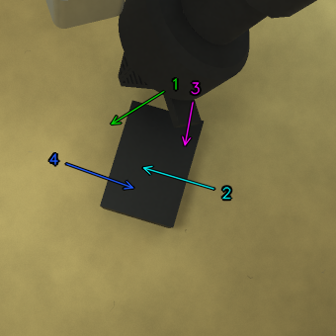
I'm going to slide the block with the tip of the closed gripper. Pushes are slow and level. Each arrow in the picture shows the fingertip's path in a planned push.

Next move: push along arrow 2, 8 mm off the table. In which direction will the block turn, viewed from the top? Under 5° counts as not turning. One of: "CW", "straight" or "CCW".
straight
